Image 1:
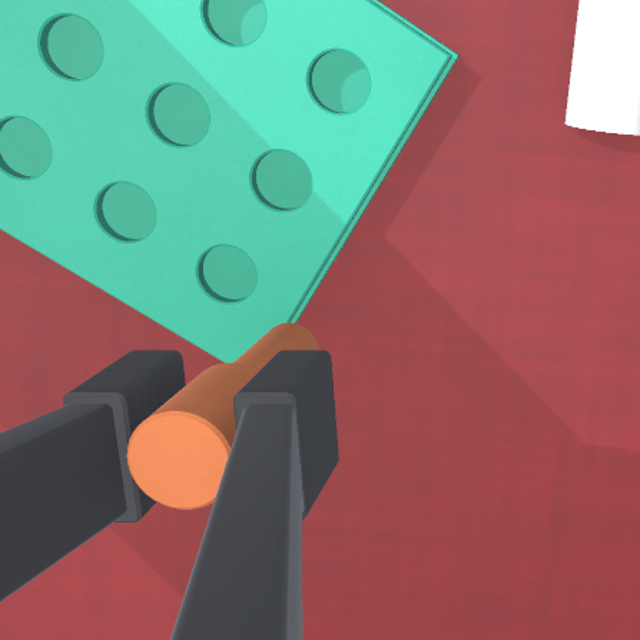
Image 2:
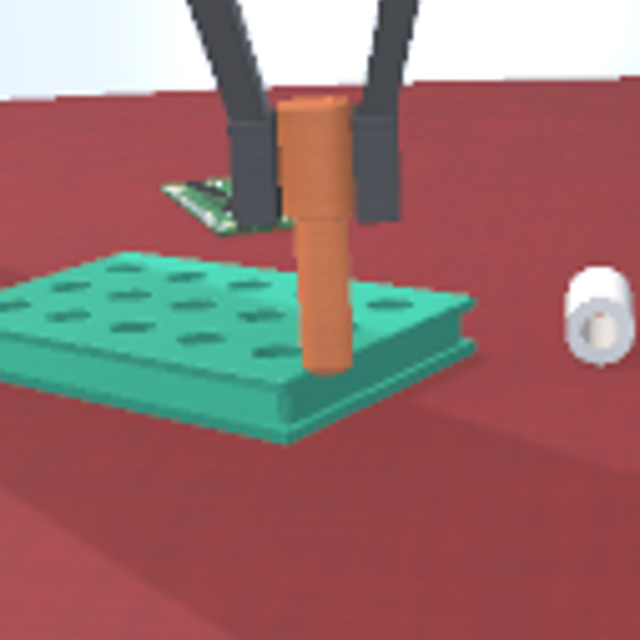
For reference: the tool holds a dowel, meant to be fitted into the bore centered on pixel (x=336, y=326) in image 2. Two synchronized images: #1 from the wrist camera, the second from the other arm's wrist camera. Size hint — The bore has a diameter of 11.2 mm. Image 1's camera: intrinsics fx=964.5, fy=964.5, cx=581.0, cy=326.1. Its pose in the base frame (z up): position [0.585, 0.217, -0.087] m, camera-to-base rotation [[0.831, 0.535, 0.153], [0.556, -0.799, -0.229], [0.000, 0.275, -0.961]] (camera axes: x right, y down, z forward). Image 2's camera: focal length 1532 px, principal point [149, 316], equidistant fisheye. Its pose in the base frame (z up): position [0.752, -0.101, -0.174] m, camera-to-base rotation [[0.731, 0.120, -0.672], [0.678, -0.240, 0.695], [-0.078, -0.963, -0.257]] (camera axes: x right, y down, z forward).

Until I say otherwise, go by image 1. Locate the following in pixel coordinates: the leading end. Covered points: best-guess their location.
[292, 347]
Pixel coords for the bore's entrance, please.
[281, 181]
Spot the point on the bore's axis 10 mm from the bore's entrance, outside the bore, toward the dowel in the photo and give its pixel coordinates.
[264, 188]
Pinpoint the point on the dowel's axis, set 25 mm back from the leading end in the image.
[250, 390]
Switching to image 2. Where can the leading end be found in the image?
[328, 368]
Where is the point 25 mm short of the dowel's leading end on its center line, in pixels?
[322, 250]
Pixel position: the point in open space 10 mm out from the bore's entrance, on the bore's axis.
[334, 283]
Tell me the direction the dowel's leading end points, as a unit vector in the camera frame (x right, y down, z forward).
[0.08, 0.96, 0.25]
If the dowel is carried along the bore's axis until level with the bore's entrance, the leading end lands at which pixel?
[328, 369]
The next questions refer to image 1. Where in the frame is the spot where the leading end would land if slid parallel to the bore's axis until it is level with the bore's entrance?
[293, 347]
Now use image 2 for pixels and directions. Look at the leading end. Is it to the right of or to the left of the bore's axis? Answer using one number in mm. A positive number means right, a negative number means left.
-2.3
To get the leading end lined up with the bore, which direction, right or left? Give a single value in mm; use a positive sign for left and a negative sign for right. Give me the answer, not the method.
-2.3
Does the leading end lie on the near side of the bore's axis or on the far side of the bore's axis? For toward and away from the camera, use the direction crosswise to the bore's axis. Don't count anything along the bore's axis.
Near side
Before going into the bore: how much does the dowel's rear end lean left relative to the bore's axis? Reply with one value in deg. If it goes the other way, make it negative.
+0.1
